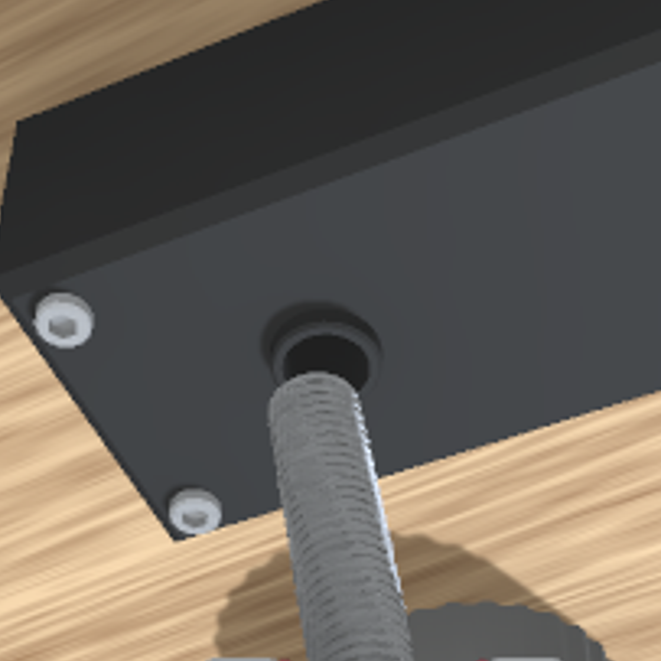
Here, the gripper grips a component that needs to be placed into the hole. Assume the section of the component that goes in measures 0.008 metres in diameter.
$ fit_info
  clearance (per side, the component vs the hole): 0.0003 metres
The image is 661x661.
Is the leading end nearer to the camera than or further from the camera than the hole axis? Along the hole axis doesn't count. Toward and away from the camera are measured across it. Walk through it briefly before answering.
Leading end at (313, 408), hole at (326, 369)
Gap along the axis ≈ 22.6 mm
Pushed straight in, it lands at (314, 242)
Its miss has a component of 126.0 px nearer to the camera
Scale that way ≈ 8.51 px/mm
Offset = 126.0 / 8.51 = 14.8 mm
Final answer: Nearer

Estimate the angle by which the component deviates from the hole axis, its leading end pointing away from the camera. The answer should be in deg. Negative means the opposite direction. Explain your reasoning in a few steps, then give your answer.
Leading end at (313, 408)
20 mm back along its center line: (345, 574)
If it were straight, that would be at (312, 582)
The difference has a component of 6.9 px nearer to the camera
At about 9.02 px/mm, that's 6.9 / 9.02 = 0.8 mm
Its rear end leans asin(0.8 / 20) = 2° that way, so its leading end points further from the camera
Final answer: 2

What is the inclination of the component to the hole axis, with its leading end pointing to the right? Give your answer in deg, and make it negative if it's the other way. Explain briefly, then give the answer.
Leading end at (313, 408)
20 mm back along its center line: (345, 574)
If it were straight, that would be at (312, 582)
The difference has a component of 32.5 px to the right
At about 13.08 px/mm, that's 32.5 / 13.08 = 2.5 mm
Its rear end leans asin(2.5 / 20) = 7° that way, so its leading end points to the left
Final answer: -7
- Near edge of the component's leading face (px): (313, 371)
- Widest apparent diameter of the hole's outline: 88 px
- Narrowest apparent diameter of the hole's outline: 68 px
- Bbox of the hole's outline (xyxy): [282, 334, 370, 402]
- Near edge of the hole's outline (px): (326, 334)
